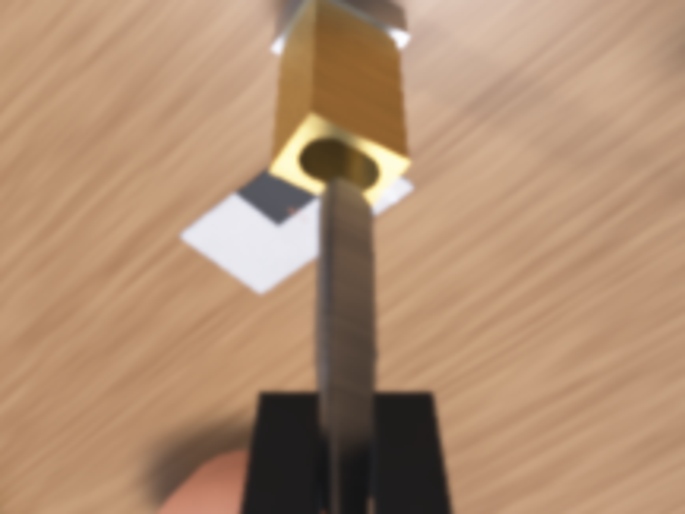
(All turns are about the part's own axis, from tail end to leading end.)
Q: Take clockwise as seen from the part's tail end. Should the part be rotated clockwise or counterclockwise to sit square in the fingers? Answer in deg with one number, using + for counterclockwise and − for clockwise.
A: 31
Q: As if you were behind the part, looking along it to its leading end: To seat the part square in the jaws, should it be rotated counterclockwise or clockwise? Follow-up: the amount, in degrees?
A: 31° counterclockwise
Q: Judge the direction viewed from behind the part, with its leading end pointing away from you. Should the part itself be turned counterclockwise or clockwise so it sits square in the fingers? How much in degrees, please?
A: 31° counterclockwise
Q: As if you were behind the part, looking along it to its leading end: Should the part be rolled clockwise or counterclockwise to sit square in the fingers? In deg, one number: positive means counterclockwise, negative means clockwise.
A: 31
